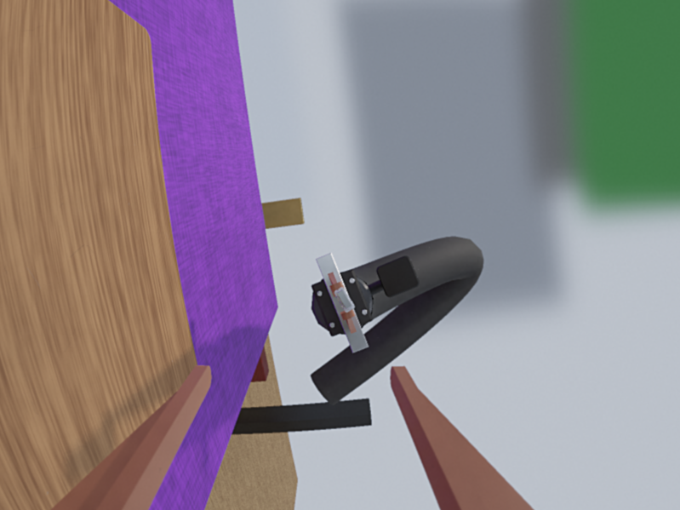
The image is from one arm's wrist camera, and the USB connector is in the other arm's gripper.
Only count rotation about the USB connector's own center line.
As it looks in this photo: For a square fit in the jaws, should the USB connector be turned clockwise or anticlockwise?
clockwise

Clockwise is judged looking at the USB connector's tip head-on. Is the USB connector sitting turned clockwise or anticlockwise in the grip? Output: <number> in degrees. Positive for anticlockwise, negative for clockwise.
10
